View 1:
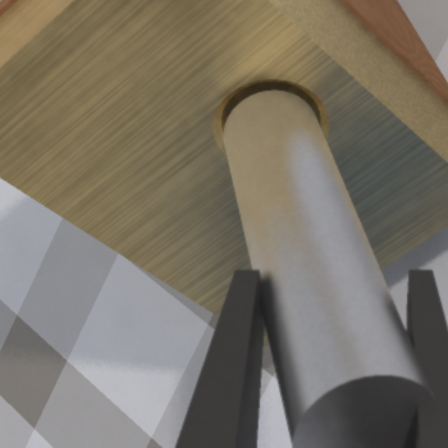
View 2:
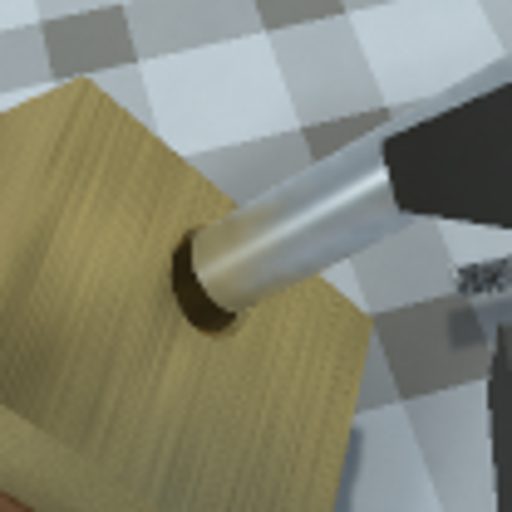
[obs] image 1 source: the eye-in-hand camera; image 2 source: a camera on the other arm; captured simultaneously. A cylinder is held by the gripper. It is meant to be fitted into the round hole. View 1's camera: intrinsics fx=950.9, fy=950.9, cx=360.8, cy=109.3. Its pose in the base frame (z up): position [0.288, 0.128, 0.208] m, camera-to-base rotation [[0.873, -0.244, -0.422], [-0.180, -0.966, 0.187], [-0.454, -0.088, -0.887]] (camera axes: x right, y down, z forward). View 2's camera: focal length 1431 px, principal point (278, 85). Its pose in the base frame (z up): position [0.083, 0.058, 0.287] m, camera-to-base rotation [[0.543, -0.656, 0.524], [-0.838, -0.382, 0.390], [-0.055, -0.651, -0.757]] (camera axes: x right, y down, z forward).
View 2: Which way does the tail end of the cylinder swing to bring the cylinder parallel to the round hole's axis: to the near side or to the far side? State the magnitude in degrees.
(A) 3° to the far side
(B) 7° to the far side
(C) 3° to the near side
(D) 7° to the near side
D
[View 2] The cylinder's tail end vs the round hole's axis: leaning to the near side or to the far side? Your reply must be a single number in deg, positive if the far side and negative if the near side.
7
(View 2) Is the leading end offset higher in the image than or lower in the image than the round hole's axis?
higher
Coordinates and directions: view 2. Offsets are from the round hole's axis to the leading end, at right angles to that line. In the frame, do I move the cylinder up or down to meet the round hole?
down
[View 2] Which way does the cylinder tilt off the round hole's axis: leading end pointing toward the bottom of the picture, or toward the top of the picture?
down
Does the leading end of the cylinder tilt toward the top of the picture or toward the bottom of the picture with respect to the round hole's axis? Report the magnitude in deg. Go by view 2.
11° down
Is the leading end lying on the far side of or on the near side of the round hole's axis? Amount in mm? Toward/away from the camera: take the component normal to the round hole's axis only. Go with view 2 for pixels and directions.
0.2 mm to the near side
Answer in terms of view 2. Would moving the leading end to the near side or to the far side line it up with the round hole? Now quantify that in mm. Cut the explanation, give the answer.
0.2 mm to the far side
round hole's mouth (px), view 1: (271, 127)
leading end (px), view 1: (271, 133)
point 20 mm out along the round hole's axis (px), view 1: (273, 197)
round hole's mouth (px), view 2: (212, 281)
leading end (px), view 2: (224, 270)
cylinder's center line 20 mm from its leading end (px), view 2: (302, 226)
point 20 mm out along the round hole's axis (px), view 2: (289, 259)
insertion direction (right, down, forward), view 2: [-0.74, 0.29, 0.61]
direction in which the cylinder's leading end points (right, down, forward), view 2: [-0.74, 0.47, 0.48]
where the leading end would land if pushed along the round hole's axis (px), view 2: (210, 274)
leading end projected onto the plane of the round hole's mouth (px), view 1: (270, 121)
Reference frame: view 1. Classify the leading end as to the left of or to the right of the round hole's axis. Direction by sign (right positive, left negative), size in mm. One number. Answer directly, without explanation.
-0.1
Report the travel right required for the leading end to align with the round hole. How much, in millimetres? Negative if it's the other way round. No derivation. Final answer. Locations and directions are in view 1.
0.1
